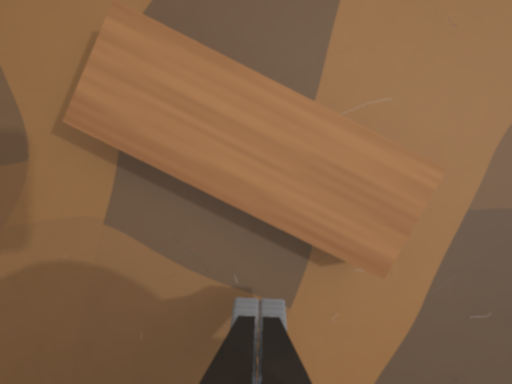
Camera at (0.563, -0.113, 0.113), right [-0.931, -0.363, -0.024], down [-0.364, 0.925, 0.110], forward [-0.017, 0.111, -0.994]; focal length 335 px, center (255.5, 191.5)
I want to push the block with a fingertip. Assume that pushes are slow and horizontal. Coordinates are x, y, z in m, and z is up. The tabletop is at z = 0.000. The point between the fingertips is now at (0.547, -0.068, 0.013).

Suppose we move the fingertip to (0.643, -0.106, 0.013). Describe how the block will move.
It slides along with almost no turn.
